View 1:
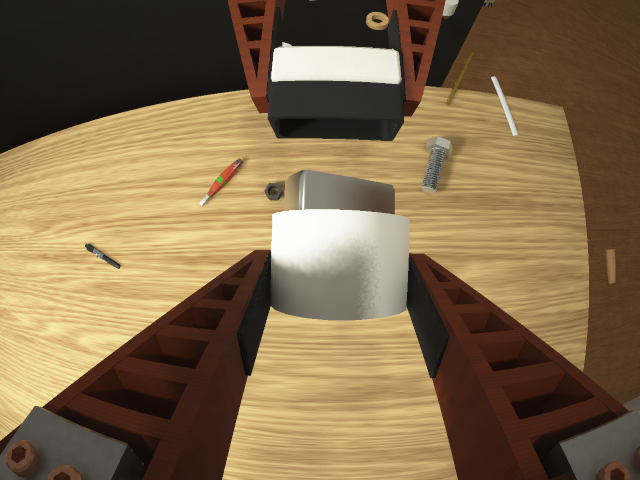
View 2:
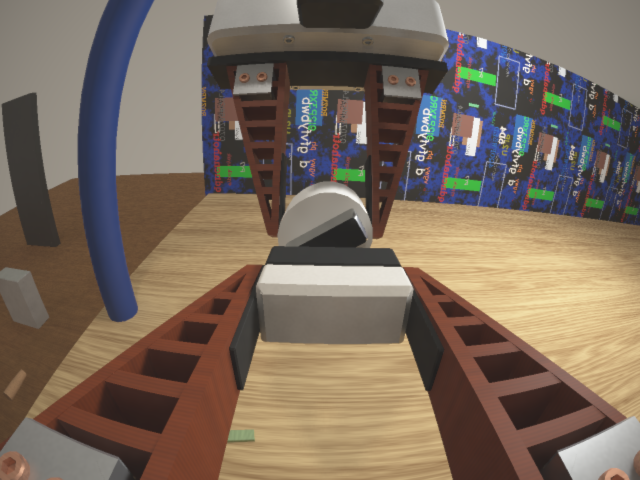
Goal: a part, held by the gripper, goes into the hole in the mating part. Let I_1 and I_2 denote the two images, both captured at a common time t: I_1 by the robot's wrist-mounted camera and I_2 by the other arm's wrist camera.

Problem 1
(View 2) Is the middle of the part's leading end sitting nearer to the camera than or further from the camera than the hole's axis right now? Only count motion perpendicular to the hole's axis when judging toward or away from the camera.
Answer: nearer

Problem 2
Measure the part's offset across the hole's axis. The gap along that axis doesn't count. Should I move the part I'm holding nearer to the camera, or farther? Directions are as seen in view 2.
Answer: I should move it farther.

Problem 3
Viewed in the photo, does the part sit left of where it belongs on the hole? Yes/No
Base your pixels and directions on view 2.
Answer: Yes

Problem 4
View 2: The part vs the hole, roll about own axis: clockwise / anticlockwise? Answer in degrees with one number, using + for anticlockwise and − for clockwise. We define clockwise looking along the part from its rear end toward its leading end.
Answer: -31

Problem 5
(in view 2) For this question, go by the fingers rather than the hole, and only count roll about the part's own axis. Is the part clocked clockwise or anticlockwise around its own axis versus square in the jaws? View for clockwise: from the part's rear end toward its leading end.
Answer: clockwise
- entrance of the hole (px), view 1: x=335, y=128
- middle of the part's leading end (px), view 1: x=342, y=180
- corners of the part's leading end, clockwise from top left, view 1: x=286, y=177, x=304, y=169, x=394, y=185, x=372, y=189
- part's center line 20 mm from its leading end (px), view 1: x=340, y=257
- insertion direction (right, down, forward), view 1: [0.02, -1.00, 0.02]
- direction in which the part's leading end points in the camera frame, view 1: [0.03, -1.00, 0.02]
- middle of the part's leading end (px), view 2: x=325, y=247
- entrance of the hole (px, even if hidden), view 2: x=332, y=273
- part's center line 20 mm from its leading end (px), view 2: x=325, y=228
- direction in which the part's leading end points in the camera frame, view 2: [-0.02, 0.35, -0.94]
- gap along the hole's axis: 15.4 mm
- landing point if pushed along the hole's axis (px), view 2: x=325, y=267
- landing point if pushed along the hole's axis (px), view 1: x=343, y=126

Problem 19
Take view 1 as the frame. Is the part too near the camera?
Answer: Yes

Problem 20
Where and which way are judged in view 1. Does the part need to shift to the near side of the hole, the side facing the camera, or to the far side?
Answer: far
